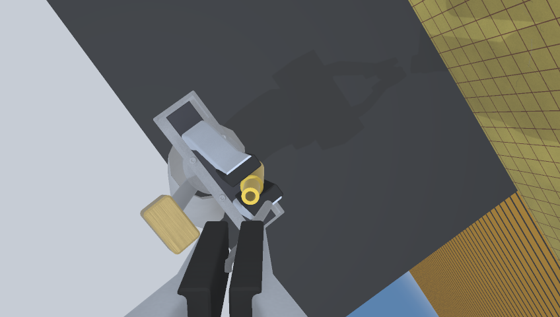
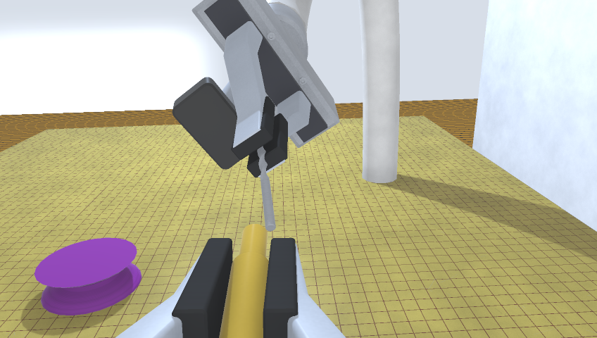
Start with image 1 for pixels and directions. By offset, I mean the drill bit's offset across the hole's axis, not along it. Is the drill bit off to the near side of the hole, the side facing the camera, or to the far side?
near
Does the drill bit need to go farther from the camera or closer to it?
Farther from the camera, by 1 mm.
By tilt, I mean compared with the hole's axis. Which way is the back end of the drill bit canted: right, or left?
It's canted left.
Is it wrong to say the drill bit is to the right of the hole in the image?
No
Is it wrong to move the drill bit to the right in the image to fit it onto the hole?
Yes
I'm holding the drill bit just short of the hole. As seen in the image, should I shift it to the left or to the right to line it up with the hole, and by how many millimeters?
To the left, 7 mm
